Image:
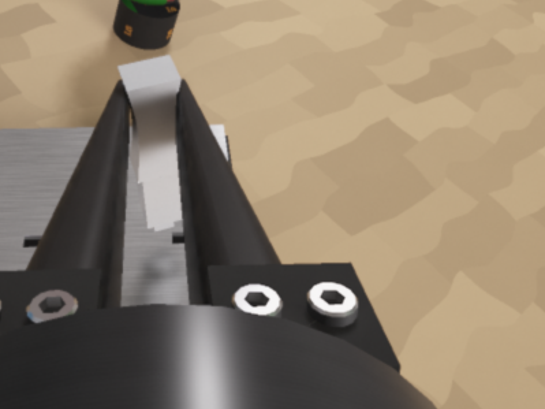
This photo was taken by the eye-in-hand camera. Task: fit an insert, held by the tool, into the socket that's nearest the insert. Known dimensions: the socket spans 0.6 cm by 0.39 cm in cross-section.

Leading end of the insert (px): x=162, y=224
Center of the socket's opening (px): x=182, y=237
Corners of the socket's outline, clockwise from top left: x=171, y=232, x=191, y=232, x=192, y=242, x=172, y=243
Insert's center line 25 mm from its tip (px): x=157, y=164
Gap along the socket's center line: 7.4 mm
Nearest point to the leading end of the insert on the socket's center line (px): x=182, y=221
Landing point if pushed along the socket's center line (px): x=162, y=240

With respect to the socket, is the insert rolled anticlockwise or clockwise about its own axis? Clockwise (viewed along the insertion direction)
Anticlockwise

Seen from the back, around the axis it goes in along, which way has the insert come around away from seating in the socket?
Counterclockwise

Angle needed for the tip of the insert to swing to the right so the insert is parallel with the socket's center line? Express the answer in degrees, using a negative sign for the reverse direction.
-3

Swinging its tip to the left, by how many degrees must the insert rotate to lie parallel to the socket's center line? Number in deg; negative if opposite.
3

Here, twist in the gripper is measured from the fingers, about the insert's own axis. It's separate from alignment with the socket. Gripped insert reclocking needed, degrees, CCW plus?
-15°

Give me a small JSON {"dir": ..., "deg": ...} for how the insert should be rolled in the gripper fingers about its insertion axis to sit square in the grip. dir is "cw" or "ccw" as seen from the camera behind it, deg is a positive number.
{"dir": "cw", "deg": 15}

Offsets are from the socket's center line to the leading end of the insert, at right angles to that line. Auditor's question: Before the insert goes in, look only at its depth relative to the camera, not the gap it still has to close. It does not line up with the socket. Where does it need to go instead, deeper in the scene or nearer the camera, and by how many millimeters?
Deeper in the scene, 1.1 mm

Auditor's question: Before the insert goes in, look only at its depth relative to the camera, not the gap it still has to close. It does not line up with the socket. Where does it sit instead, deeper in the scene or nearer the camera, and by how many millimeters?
Nearer the camera, 1.1 mm
